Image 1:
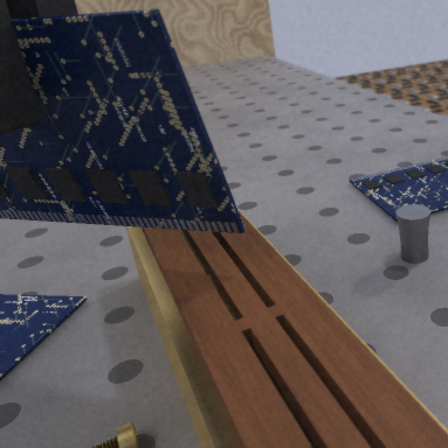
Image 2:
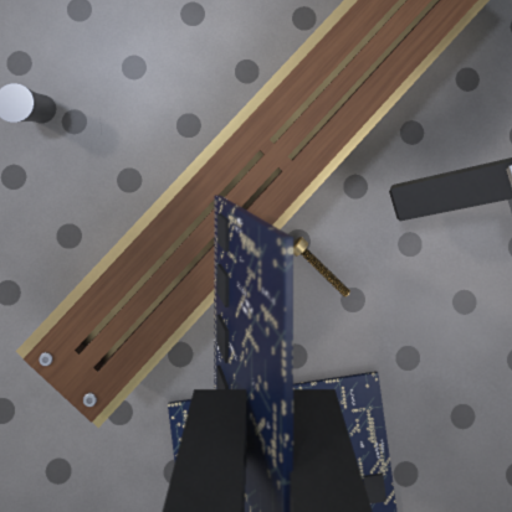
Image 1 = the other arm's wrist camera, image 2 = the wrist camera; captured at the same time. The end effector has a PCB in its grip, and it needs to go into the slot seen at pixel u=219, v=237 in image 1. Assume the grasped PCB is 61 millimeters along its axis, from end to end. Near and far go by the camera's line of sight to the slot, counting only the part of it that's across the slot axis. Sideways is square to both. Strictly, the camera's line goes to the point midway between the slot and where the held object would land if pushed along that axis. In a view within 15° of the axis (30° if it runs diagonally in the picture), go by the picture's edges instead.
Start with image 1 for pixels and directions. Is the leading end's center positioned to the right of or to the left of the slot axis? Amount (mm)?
Left, 28.9 mm

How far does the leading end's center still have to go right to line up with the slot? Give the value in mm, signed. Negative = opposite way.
28.9

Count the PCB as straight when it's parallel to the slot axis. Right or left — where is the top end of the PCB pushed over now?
It is pushed over to the left.

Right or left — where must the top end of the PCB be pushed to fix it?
It must be pushed to the right.

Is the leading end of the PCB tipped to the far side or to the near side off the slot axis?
Far side

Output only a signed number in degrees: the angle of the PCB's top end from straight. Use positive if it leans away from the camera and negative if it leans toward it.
-11

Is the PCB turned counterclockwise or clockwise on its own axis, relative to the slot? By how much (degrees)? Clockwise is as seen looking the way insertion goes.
Counterclockwise, 43°
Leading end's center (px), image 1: (111, 223)
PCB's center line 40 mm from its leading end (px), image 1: (40, 105)
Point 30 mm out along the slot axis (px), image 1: (202, 149)
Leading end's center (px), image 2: (216, 341)
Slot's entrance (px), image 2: (170, 250)
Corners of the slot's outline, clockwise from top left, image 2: (256, 153), (261, 157), (82, 351), (77, 346)
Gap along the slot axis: 11.5 mm
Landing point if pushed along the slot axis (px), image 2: (218, 325)
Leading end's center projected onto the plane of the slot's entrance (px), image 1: (120, 257)
